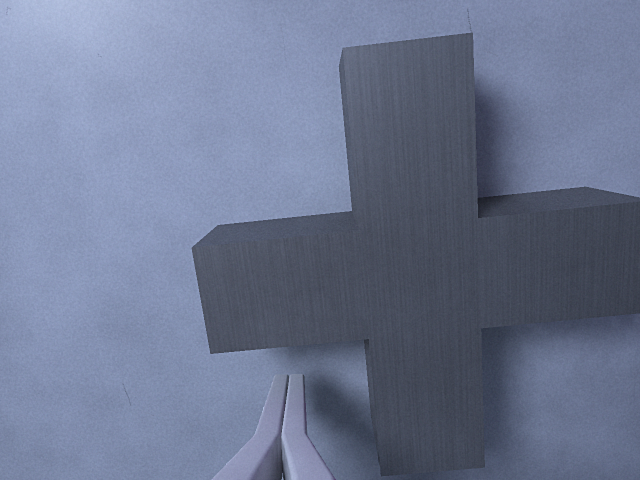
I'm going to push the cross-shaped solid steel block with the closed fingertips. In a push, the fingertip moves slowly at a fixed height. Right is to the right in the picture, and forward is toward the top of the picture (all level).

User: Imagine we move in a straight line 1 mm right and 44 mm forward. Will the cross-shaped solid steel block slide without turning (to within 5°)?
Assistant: No.
